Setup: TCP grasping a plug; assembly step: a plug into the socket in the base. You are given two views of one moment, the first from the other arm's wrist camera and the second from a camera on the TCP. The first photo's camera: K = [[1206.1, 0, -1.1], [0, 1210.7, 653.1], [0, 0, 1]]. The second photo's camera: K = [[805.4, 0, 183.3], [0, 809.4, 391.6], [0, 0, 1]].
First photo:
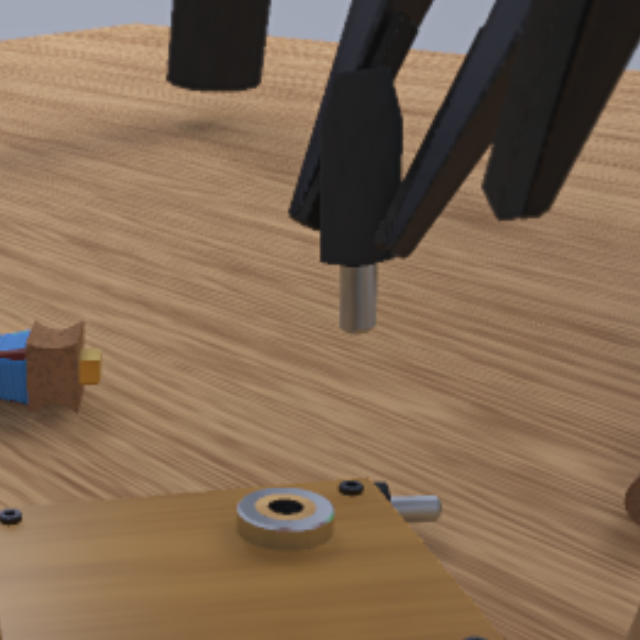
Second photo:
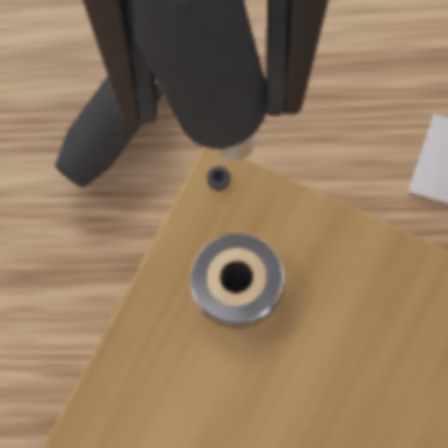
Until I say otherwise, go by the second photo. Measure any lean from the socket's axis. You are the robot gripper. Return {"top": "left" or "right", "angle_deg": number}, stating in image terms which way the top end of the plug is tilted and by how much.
{"top": "left", "angle_deg": 6}
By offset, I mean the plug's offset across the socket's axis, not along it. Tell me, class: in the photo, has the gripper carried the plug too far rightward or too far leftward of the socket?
It has carried it too far rightward.
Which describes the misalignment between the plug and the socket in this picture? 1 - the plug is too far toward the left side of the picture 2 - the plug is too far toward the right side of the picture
2
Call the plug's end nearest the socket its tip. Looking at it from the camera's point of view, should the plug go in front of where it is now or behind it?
front
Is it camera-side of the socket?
No.
